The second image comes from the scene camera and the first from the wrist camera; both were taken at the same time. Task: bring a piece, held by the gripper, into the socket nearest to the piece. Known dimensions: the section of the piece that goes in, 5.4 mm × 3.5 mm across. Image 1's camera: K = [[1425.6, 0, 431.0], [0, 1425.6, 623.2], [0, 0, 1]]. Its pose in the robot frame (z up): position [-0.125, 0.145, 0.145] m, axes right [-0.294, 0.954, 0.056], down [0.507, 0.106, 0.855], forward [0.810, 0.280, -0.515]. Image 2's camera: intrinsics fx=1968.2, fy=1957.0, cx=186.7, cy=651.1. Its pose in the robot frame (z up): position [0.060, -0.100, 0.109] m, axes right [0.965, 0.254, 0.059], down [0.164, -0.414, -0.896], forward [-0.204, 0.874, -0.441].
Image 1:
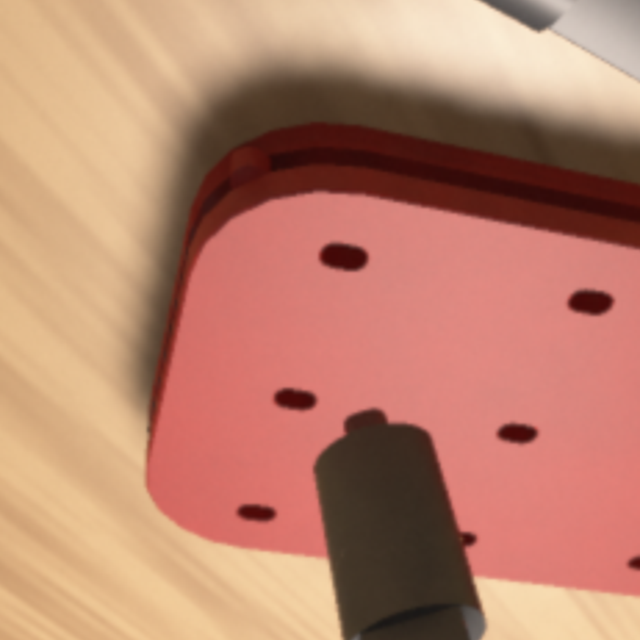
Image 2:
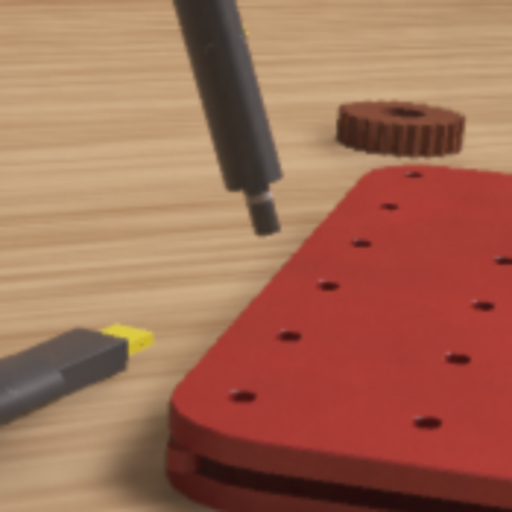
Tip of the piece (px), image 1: [365, 422]
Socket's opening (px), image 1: [343, 257]
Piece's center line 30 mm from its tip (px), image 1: [400, 573]
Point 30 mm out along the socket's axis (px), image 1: [350, 444]
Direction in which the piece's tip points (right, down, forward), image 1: [-0.16, -0.63, 0.76]
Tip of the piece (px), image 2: [268, 233]
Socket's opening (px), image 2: [241, 396]
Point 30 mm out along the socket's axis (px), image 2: [255, 201]
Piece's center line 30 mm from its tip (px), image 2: [211, 29]
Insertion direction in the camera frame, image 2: [-0.06, 0.90, 0.44]
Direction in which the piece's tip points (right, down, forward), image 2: [0.28, 0.90, 0.34]
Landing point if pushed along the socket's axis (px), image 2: [255, 393]
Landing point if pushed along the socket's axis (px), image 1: [359, 269]
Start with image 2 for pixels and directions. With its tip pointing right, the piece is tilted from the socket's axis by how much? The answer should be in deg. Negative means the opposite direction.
20
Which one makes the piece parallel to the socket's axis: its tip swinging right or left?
Left
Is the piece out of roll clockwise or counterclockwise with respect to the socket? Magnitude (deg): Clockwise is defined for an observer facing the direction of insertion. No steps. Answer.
Counterclockwise, 29°
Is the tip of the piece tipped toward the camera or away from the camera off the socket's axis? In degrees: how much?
Toward, 4°
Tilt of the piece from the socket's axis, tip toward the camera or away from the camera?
Toward
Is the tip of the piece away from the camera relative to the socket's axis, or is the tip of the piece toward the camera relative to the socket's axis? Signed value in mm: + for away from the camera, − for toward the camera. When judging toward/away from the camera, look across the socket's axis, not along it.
2.0
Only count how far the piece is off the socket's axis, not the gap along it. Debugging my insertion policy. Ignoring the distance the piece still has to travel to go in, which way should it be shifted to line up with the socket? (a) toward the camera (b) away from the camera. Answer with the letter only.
a
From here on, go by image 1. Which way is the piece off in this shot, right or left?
It's off to the right.
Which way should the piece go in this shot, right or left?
It should go left.
